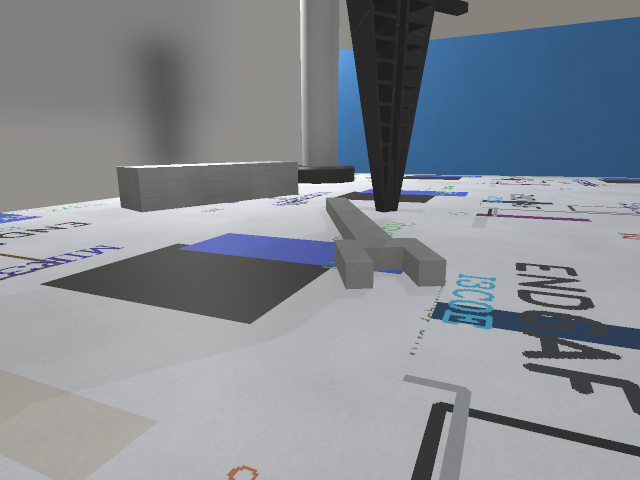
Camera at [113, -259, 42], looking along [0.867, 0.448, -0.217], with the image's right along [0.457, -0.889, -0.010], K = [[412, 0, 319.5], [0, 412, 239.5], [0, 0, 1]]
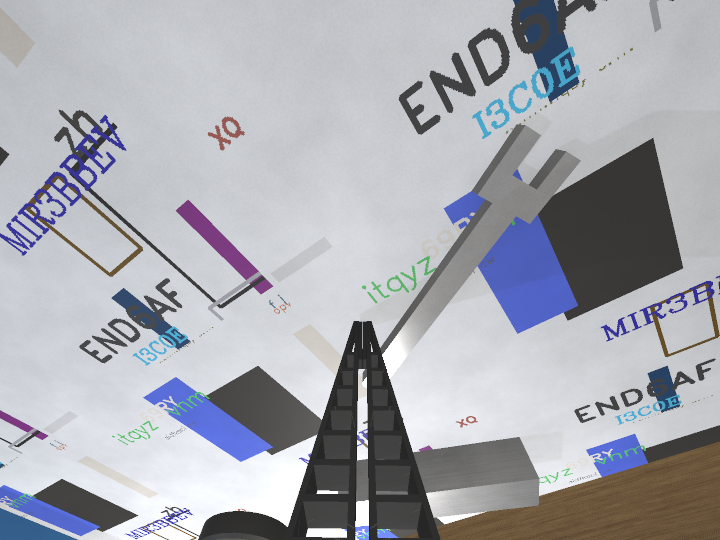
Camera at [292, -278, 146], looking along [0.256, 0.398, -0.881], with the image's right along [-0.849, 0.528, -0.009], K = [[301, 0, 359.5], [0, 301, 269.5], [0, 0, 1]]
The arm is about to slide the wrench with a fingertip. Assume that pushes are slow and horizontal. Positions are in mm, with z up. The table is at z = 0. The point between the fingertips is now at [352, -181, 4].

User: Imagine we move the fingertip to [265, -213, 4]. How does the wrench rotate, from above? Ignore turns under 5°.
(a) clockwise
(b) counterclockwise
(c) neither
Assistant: c
